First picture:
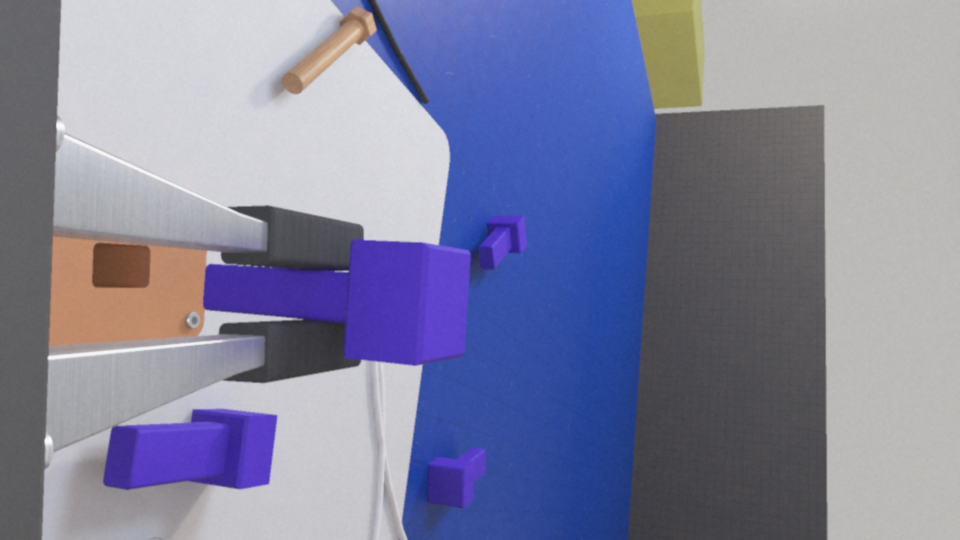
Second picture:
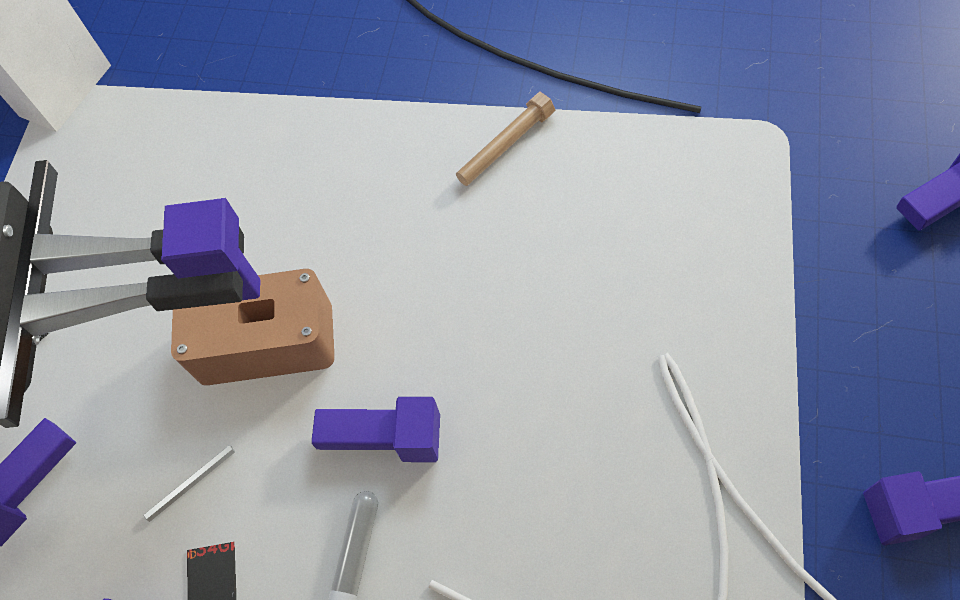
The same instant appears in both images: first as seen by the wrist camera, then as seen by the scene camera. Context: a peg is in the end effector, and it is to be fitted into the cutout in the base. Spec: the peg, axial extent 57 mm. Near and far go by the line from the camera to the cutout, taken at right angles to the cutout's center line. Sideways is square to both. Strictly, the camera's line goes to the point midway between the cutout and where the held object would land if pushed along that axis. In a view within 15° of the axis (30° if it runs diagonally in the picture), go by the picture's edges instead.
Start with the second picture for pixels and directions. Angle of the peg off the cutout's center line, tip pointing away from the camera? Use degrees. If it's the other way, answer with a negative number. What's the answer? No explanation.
+1.3
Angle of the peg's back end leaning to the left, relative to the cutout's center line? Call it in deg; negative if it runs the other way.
+0.9
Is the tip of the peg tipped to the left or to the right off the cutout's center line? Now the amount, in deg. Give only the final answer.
0.9 deg right
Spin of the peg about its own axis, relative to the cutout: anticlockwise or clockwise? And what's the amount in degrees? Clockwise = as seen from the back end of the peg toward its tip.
1.1 deg clockwise
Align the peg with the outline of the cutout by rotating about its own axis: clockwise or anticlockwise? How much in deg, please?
1.1 deg anticlockwise
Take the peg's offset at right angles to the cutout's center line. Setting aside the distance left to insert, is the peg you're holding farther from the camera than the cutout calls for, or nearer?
Nearer
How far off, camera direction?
5 mm too close to the camera.
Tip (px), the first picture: (228,287)
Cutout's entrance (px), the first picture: (122,266)
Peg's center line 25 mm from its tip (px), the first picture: (318,294)
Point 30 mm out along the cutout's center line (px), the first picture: (220,268)
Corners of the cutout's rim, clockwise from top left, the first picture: (93,242), (150,245), (149,287), (91,288)
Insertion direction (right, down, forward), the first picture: [-0.94, -0.02, 0.35]
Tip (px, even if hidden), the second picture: (241,290)
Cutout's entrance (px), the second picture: (256,311)
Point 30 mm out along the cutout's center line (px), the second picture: (235,282)
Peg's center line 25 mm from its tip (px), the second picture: (221,264)
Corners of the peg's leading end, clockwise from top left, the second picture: (223,282), (259,277), (259,297), (222,302)
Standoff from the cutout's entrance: 30 mm
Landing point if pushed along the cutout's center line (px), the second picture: (261,318)
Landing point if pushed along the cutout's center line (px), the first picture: (130,283)
